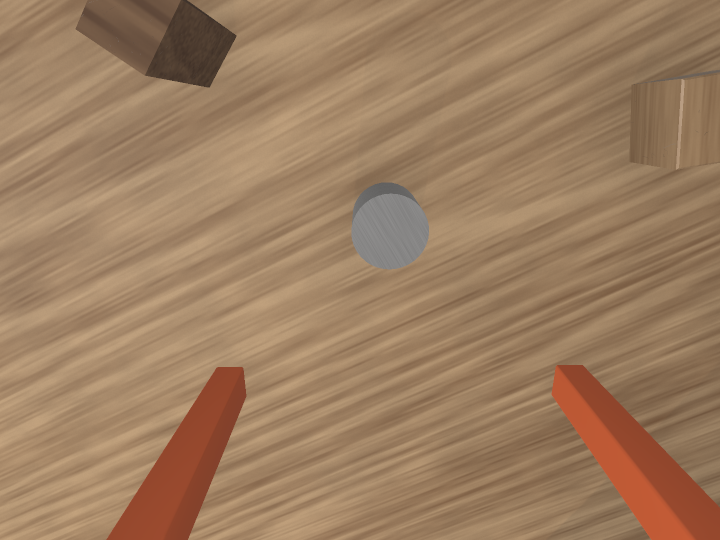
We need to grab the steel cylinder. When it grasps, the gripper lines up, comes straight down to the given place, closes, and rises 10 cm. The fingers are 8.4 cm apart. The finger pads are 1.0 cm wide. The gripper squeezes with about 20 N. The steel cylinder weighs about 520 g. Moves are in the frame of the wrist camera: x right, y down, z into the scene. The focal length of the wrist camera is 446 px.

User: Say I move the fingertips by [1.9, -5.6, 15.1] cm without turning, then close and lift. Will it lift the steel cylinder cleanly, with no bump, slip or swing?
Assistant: Yes.

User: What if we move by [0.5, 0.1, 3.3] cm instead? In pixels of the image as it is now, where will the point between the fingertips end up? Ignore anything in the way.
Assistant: [405, 360]

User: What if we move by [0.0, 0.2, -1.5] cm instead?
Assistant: [404, 403]
